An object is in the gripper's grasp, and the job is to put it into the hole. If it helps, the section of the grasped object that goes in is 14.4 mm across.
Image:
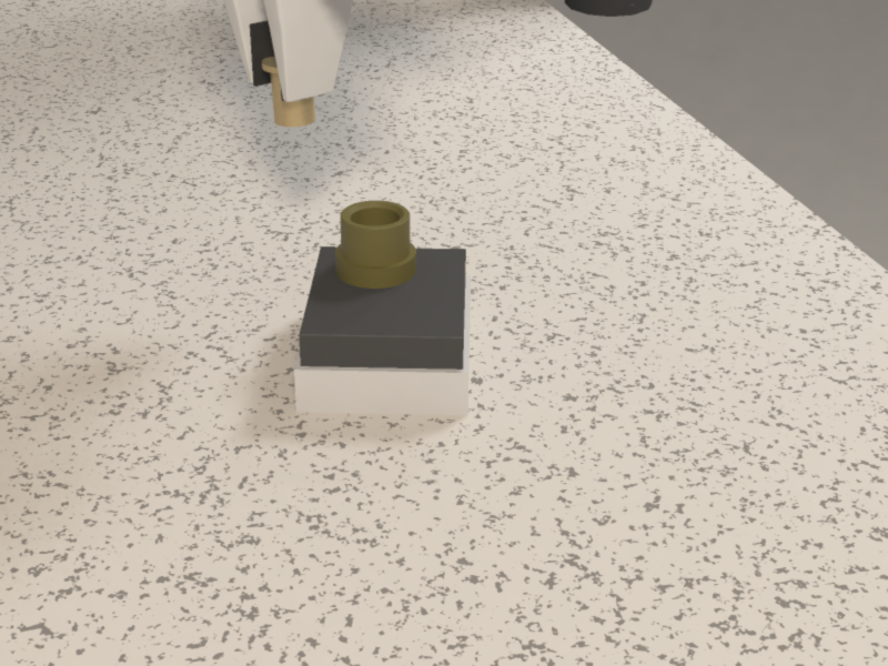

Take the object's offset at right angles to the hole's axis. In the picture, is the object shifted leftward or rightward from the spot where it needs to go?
It's shifted leftward.

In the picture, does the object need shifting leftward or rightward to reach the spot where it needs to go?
It needs shifting rightward.
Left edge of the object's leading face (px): [274, 121]

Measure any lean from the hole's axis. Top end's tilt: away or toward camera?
away

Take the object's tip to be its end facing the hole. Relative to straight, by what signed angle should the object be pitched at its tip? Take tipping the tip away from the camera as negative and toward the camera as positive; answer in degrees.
-3°
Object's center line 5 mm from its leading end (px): [294, 106]
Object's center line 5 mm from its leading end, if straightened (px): [294, 106]
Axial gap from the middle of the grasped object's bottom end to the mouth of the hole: 22 mm
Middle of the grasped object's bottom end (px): [295, 120]
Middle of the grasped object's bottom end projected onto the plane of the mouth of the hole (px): [298, 179]

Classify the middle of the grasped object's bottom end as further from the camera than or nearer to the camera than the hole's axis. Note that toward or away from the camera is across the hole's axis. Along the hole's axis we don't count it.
Further

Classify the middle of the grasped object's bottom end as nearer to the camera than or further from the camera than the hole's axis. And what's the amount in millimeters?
31 mm further
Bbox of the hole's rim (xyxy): [350, 203, 399, 224]
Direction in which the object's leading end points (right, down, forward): [0.02, 0.90, 0.45]
